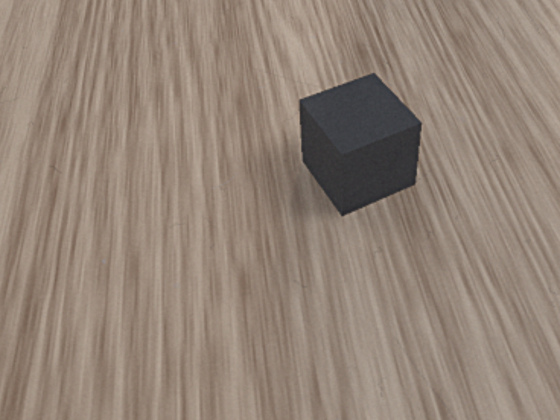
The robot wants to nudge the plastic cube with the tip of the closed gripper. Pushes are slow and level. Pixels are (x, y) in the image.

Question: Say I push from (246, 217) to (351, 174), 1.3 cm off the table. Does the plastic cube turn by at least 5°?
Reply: Yes
